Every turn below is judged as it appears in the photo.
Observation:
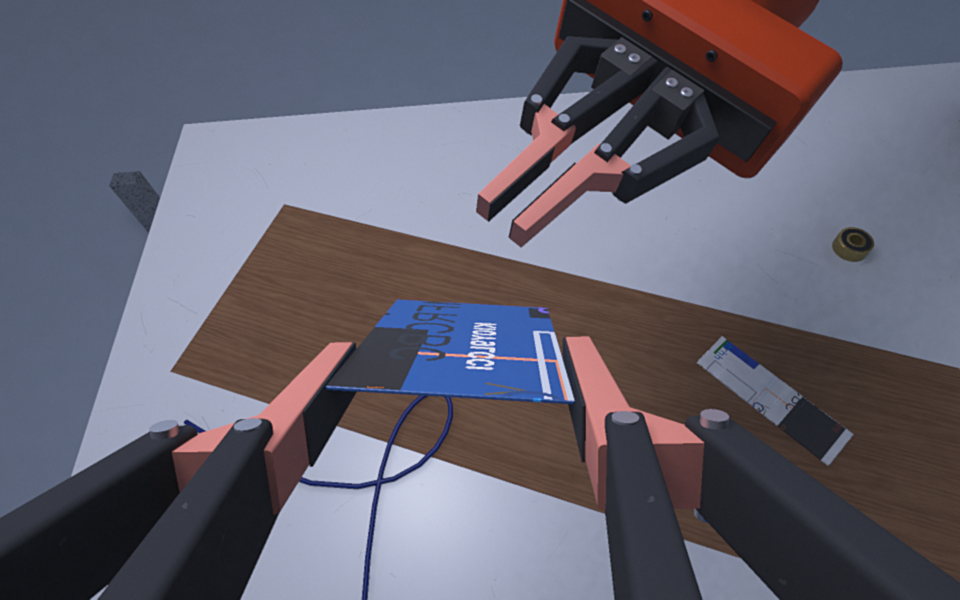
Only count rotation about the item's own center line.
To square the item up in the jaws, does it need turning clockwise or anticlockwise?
anticlockwise
